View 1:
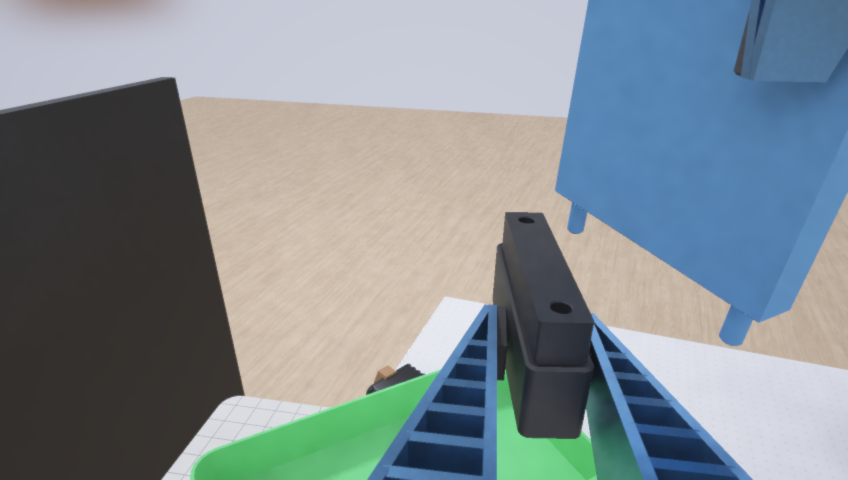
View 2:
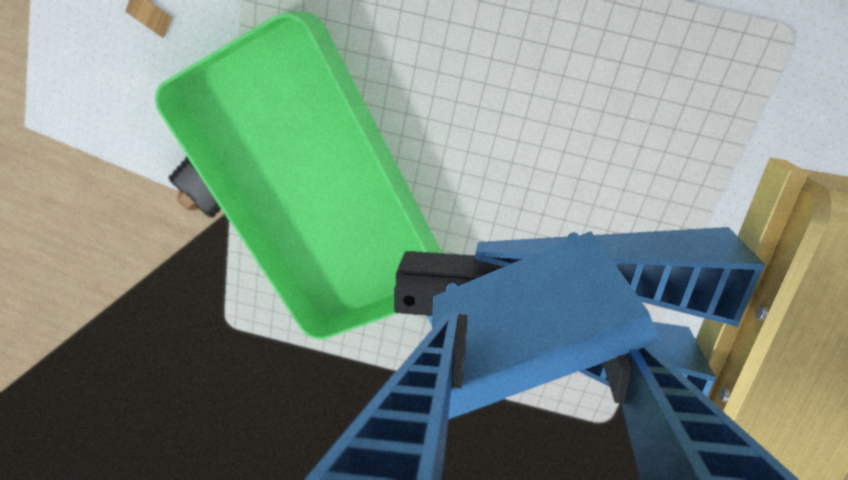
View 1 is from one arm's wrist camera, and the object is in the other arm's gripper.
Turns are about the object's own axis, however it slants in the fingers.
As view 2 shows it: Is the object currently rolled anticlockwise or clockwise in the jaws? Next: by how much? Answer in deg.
27° anticlockwise
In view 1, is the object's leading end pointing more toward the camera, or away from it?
Away
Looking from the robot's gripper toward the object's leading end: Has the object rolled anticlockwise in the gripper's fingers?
Yes
